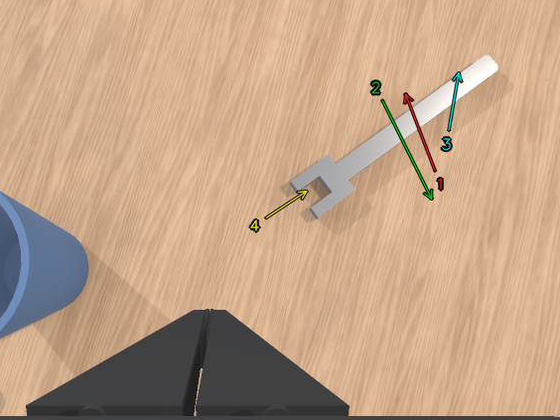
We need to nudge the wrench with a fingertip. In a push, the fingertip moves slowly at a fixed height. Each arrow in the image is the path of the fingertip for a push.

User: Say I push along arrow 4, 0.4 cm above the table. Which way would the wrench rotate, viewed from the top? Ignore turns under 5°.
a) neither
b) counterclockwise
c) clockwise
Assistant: a
